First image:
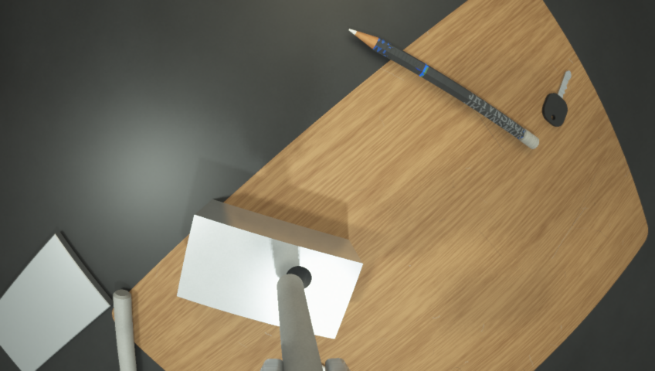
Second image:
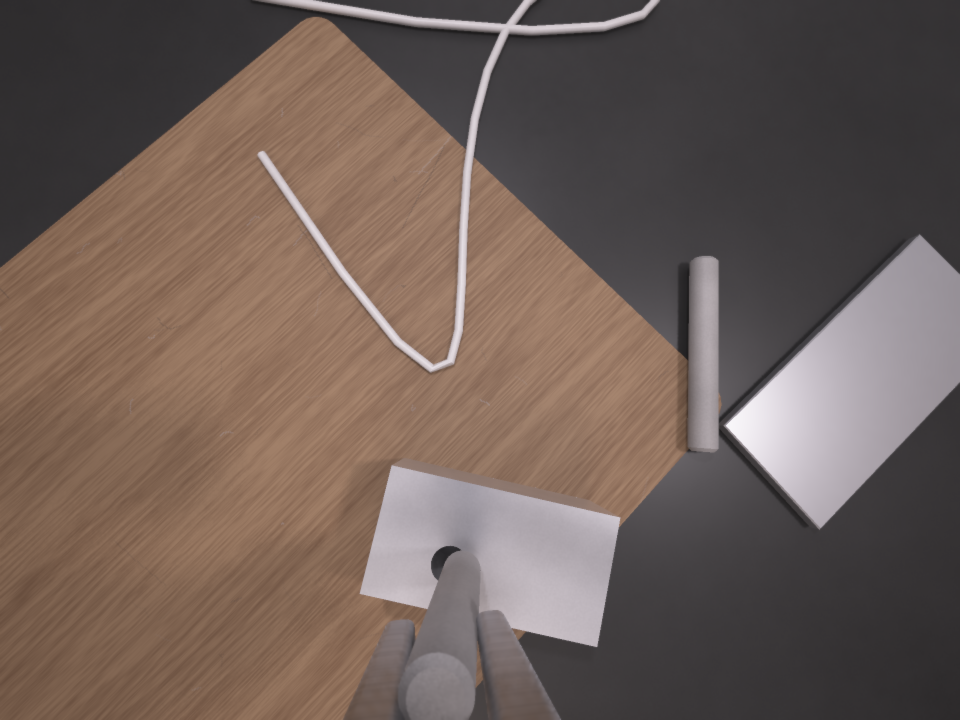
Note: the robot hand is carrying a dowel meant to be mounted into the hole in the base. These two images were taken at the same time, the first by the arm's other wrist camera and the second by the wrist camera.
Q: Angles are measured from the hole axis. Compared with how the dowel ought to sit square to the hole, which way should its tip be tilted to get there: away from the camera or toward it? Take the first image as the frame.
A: Away from the camera
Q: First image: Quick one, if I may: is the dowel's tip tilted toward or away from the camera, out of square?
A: Toward
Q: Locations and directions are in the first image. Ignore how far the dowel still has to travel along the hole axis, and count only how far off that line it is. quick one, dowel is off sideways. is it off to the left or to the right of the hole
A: to the left
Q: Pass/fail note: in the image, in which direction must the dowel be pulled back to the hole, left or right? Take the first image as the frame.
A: Right
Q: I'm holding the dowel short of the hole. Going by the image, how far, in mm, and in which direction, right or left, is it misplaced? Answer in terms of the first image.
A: 4.4 mm, left
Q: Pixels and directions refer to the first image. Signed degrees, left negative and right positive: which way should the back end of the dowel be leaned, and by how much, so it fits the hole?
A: -3°
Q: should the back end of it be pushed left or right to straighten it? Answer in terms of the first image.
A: left
